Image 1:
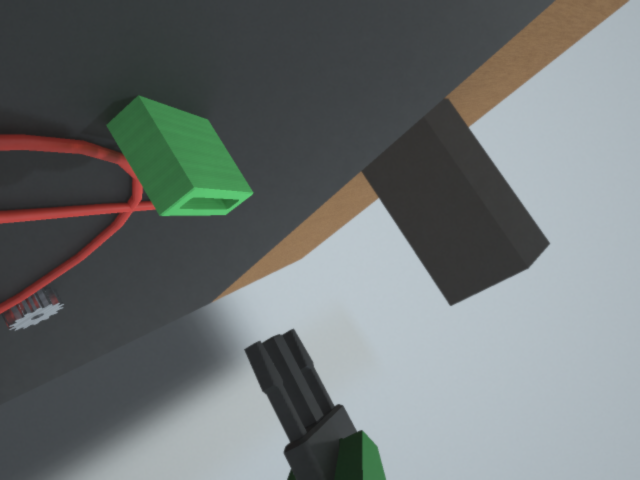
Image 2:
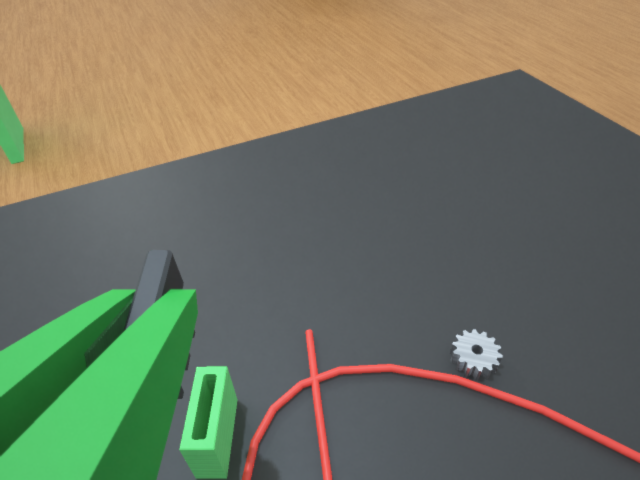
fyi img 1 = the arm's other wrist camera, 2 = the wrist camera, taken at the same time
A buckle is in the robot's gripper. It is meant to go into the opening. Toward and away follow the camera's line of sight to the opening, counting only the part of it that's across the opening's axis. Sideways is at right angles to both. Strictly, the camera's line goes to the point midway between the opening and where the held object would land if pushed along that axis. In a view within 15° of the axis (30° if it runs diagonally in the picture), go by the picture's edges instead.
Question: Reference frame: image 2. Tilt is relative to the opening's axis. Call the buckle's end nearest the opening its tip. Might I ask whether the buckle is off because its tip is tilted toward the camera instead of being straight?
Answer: No
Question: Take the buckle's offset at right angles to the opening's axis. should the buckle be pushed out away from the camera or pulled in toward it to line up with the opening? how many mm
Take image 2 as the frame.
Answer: pushed out away from the camera, 7.3 mm
